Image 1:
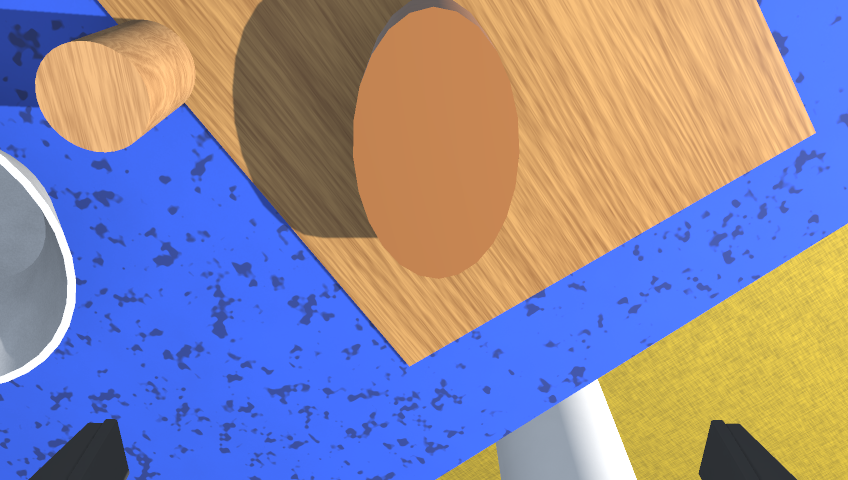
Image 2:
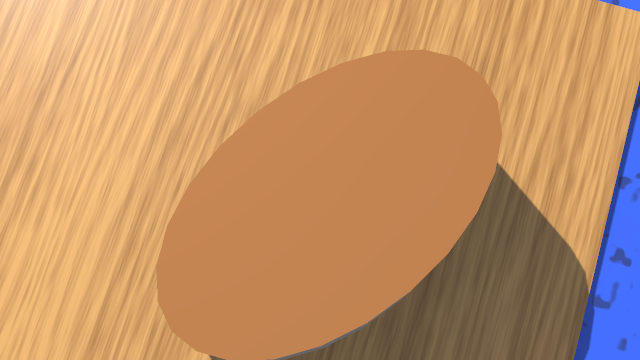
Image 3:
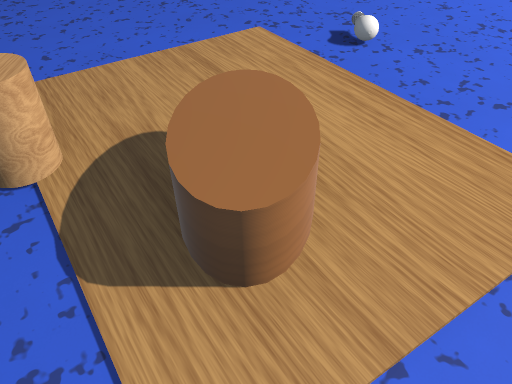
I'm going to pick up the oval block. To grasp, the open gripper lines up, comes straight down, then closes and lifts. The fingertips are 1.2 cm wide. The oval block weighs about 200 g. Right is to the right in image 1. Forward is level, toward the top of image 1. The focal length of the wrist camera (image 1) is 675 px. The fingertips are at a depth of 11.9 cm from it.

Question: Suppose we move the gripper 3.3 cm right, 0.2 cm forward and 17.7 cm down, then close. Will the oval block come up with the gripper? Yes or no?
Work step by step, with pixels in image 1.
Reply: Open fingertips: (374, 138) and (621, 139)
Their height above the table: 2.1 cm
Way in: a finger hits the oval block at (369, 137).
Answer: No
